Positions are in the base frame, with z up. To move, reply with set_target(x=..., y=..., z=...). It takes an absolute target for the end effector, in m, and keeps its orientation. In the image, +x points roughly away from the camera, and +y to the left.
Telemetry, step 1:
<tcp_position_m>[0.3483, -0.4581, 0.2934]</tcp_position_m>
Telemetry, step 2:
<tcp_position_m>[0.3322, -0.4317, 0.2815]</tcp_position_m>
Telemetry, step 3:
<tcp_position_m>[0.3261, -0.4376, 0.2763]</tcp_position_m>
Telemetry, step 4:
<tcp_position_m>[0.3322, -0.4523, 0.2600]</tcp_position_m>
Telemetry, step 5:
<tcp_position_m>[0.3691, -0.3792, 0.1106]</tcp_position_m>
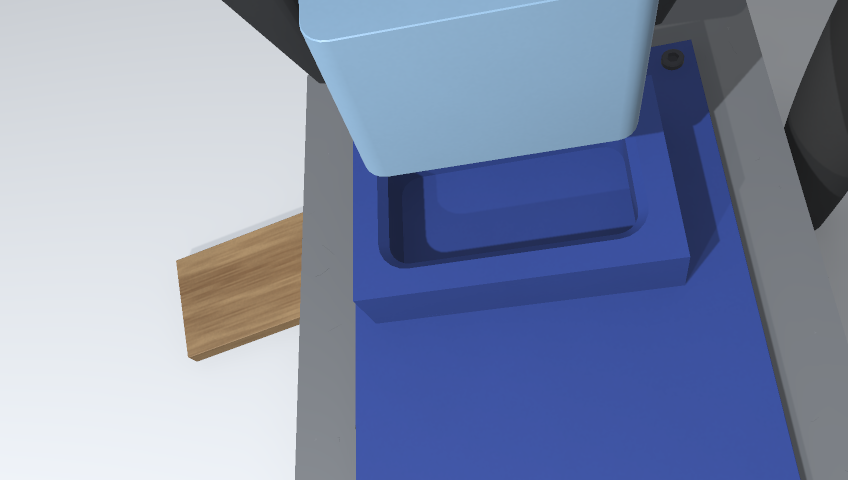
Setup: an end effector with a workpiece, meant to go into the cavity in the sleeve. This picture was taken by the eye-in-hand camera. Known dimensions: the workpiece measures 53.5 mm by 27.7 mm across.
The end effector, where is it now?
[0.3691, -0.3792, 0.1106]

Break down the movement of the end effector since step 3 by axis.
[0.0430, 0.0584, -0.1657]

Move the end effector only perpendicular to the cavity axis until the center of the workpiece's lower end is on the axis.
set_target(x=0.3601, y=-0.3778, z=0.1106)

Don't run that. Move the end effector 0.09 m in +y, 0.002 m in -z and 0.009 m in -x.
set_target(x=0.3601, y=-0.2892, z=0.1086)
